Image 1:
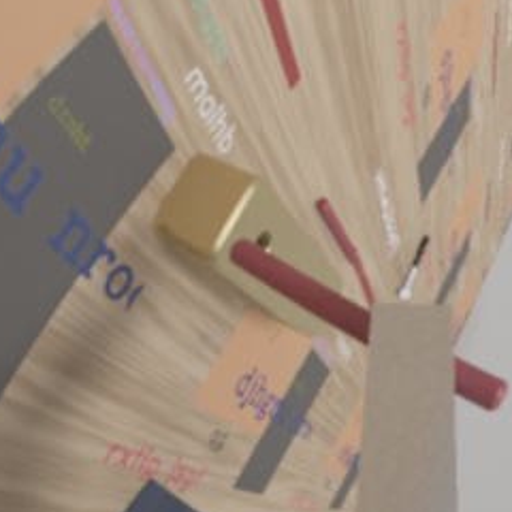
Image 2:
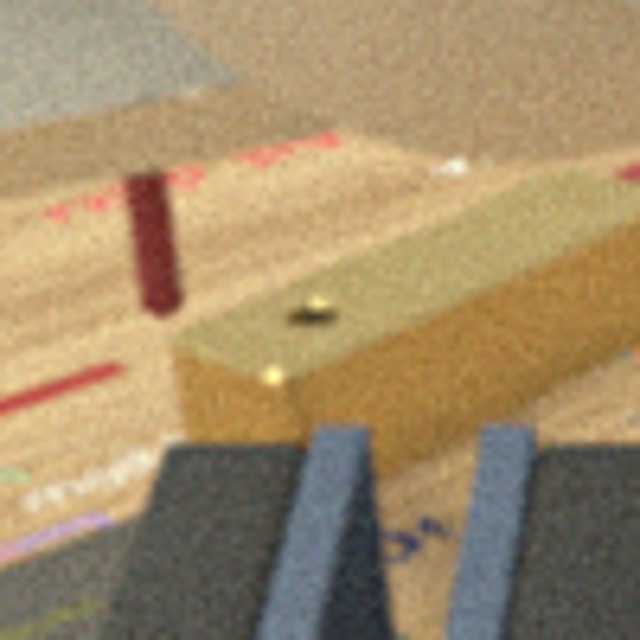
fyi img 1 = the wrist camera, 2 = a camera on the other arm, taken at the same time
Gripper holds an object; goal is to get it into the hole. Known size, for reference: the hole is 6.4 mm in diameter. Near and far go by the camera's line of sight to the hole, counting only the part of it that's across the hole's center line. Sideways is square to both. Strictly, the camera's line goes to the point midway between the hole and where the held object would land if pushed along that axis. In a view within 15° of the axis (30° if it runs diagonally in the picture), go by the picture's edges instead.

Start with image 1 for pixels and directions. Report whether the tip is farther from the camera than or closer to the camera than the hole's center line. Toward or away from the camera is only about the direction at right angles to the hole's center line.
Closer
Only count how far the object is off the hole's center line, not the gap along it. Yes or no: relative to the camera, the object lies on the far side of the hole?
No
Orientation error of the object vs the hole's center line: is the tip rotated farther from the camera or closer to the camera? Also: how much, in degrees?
Farther, 4°
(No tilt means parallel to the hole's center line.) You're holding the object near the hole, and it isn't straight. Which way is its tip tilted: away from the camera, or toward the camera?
away
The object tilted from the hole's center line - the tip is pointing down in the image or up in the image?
Up
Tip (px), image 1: (237, 249)
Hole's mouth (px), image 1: (262, 245)
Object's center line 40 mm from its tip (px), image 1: (446, 370)
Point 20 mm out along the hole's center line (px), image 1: (340, 280)
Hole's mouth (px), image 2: (311, 315)
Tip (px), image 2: (163, 311)
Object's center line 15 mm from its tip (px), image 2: (145, 185)
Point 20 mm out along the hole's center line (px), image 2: (291, 154)
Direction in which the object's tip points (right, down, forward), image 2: [-0.02, 0.82, 0.57]
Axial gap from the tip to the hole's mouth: 12 mm
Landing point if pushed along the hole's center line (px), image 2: (178, 409)
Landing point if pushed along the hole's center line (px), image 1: (187, 223)
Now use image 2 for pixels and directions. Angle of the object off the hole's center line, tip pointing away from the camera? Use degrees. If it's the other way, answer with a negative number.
7
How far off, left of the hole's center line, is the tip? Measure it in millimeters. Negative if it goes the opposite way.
16
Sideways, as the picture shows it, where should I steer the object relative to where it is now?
Further right
